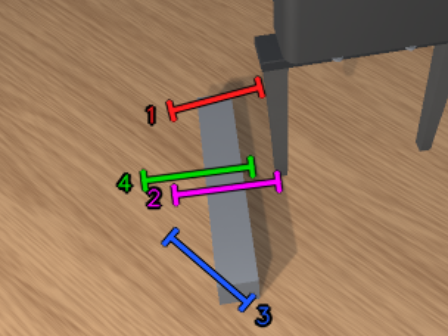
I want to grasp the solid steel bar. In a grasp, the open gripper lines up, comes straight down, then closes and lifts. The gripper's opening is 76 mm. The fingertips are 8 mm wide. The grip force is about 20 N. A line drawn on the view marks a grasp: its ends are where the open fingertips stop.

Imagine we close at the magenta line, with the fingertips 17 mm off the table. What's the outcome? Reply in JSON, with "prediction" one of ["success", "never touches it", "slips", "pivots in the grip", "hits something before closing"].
{"prediction": "success"}
